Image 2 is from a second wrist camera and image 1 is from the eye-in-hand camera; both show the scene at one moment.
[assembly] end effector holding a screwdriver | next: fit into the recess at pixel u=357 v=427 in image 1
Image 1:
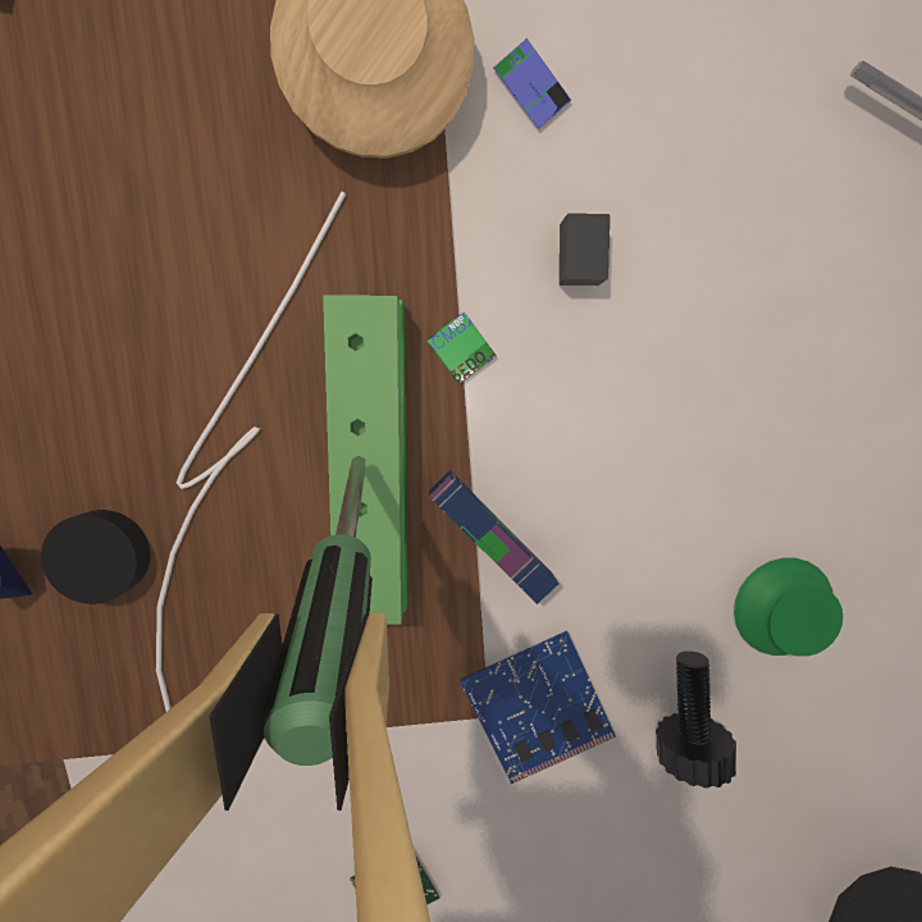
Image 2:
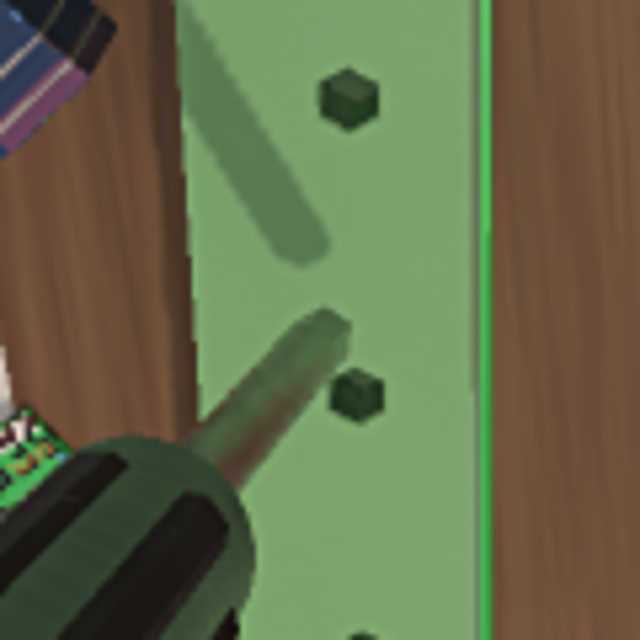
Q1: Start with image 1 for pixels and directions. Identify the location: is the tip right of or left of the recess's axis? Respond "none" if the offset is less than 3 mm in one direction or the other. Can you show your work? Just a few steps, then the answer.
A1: Tip at (359, 462), recess at (357, 427)
Gap along the axis ≈ 10.3 mm
Pushed straight in, it lands at (362, 459)
Its miss has a component of 4.1 px right
Scale that way ≈ 2.22 px/mm
Offset = 4.1 / 2.22 = 1.8 mm
=> none
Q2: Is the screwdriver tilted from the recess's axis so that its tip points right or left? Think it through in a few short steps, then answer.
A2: Tip at (359, 462)
50 mm back along its center line: (347, 523)
If it were straight, that would be at (334, 481)
The difference has a component of 10.9 px right
At about 2.96 px/mm, that's 10.9 / 2.96 = 3.7 mm
Its tail end leans asin(3.7 / 50) = 4° that way, so its tip points left
=> left
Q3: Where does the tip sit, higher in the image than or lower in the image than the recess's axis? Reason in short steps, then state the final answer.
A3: Tip at (359, 462), recess at (357, 427)
Gap along the axis ≈ 10.3 mm
Pushed straight in, it lands at (362, 459)
Its miss has a component of 31.6 px down in the image
Scale that way ≈ 2.19 px/mm
Offset = 31.6 / 2.19 = 14.4 mm
=> lower
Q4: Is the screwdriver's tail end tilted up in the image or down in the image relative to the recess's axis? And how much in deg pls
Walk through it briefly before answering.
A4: Tip at (359, 462)
50 mm back along its center line: (347, 523)
If it were straight, that would be at (334, 481)
The difference has a component of 43.6 px down in the image
At about 2.87 px/mm, that's 43.6 / 2.87 = 15.2 mm
Its tail end leans asin(15.2 / 50) = 18° that way, so its tip points up in the image
=> down, 18°
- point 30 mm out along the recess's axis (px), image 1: (344, 432)
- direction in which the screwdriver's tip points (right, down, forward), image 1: [-0.12, -0.42, 0.90]
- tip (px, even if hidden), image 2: (325, 335)
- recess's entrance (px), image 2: (356, 396)
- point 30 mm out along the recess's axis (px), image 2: (324, 556)
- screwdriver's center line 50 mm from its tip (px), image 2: (208, 471)
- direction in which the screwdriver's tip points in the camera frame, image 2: [0.12, -0.10, 0.99]
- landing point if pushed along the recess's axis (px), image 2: (336, 287)
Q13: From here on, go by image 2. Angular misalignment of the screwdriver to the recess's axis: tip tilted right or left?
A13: right
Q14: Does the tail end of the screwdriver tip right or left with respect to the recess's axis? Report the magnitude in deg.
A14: left, 8°
